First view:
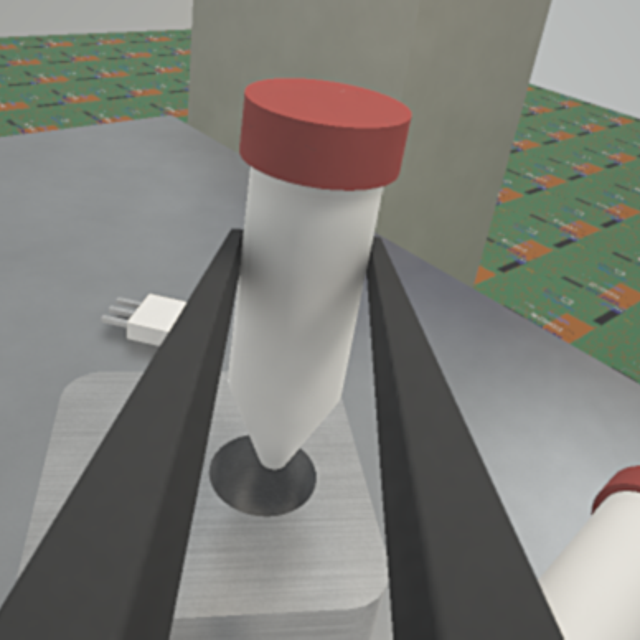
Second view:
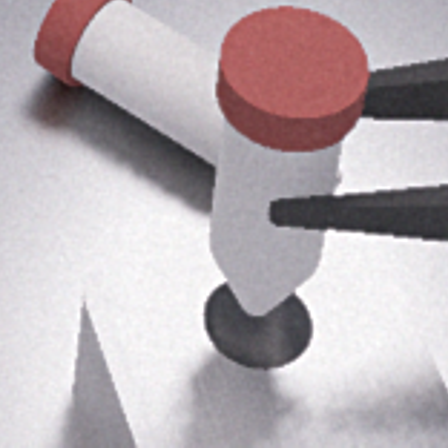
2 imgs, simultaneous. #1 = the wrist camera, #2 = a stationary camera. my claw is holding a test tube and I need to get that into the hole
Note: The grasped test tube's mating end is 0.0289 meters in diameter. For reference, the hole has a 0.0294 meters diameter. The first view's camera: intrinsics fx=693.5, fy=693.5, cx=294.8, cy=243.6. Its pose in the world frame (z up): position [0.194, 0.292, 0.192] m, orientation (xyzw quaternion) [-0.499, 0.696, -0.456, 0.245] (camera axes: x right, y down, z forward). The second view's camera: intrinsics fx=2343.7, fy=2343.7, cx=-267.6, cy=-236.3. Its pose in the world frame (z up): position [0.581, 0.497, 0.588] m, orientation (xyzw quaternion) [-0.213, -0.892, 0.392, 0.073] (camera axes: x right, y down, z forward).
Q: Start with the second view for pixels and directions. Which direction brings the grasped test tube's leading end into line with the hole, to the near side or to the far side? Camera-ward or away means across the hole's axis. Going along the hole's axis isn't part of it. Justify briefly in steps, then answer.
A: The second view: tip at [255, 304], hole at [257, 321]
The first view: tip at [273, 459], hole at [263, 472]
Let g be the gap along the axis, d the offset away from the second view's camera, and s the offset to the right in the second view
s ≈ -1.4 mm
In the second view it looks 4.2 mm out along the axis: 0.57 g + 0.82 d = 4.2
In the first view it looks 3.7 mm out along the axis: 0.69 g - 0.23 d - 0.68 s = 3.7
Solving: g = 4.6 mm, d = 1.9 mm
Final answer: Near side
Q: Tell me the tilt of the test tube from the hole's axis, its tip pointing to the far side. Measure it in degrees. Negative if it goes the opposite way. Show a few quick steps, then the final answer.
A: If it were straight, the test tube would be seen about 35° from end-on
It's seen about 36° from end-on
Its back end leans 36 - 35 = 1° to the far side, so its tip points to the near side
Final answer: -1
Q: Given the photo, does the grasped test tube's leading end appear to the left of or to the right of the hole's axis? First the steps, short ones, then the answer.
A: Tip at [255, 304], hole at [257, 321]
Gap along the axis ≈ 4.7 mm
Pushed straight in, it lands at [253, 314]
Its miss has a component of 5.3 px left
Scale that way ≈ 3.89 px/mm
Offset = 5.3 / 3.89 = 1.4 mm
Final answer: Left
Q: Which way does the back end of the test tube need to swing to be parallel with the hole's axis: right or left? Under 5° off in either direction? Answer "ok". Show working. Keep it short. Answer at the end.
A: Tip at [255, 304]
50 mm back along its center line: [274, 188]
If it were straight, that would be at [279, 190]
The difference has a component of 5.3 px left
At about 4.13 px/mm, that's 5.3 / 4.13 = 1.3 mm
Its back end leans asin(1.3 / 50) = 1° that way, so its tip points right
Final answer: ok
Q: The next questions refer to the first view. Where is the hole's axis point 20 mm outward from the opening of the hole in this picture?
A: [270, 416]
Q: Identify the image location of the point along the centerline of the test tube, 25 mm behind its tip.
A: [284, 385]
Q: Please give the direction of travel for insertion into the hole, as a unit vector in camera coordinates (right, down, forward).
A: [-0.11, 0.88, 0.46]
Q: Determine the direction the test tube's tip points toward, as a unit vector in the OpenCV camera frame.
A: [-0.13, 0.89, 0.44]
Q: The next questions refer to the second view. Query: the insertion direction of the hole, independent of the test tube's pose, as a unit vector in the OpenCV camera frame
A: [0.04, 0.73, 0.68]
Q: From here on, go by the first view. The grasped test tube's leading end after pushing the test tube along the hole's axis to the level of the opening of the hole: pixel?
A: [271, 471]
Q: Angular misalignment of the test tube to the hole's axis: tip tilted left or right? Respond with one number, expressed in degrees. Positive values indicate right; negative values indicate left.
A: -1
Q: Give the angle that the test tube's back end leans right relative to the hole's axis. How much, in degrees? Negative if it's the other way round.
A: 1
